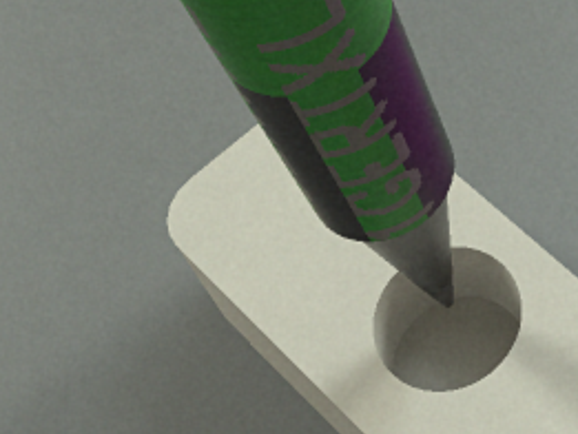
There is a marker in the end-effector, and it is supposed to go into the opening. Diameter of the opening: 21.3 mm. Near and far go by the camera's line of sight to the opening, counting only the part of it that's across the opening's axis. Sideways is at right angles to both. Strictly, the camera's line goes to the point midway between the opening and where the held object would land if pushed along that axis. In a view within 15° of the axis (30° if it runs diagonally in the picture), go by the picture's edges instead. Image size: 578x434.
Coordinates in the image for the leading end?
[448, 301]

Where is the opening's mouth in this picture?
[448, 316]

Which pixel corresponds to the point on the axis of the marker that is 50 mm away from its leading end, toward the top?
[362, 133]

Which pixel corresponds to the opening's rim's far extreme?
[430, 251]

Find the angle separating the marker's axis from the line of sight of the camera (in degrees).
25 deg

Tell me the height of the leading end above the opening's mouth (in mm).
1.1 mm

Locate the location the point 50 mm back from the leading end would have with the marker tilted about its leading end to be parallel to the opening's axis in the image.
[402, 137]

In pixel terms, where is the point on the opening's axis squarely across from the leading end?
[447, 313]

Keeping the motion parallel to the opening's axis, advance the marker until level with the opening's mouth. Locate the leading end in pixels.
[448, 304]

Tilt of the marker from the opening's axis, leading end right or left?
right

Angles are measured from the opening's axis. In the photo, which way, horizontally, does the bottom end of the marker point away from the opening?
Right

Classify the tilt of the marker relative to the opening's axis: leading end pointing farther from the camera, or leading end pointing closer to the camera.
closer

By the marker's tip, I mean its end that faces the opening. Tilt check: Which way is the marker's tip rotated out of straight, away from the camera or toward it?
The tip is rotated 3° toward the camera.
